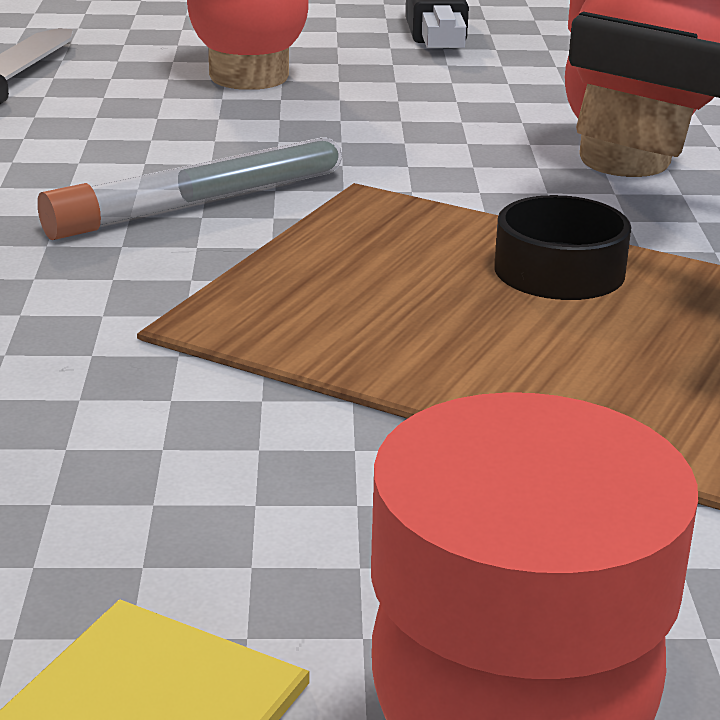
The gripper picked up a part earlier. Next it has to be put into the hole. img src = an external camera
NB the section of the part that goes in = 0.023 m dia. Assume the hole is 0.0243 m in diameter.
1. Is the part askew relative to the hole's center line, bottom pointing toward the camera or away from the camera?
toward

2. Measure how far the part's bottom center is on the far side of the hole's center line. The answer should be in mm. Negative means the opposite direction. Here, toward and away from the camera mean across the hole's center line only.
20

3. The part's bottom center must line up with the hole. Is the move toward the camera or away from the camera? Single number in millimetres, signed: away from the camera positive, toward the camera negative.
-20

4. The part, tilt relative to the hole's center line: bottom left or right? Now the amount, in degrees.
left, 9 degrees

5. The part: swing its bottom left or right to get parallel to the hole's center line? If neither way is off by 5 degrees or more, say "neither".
right

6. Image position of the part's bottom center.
(627, 144)

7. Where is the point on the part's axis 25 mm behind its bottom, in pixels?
(658, 27)

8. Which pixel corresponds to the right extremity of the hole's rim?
(623, 225)

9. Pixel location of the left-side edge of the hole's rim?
(505, 214)

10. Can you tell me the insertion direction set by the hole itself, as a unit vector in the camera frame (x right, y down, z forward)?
[-0.02, 0.87, 0.49]

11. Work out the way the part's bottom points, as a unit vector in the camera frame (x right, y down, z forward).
[-0.22, 0.95, 0.21]

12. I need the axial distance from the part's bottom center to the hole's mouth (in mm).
10 mm

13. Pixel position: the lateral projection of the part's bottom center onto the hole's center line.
(568, 175)
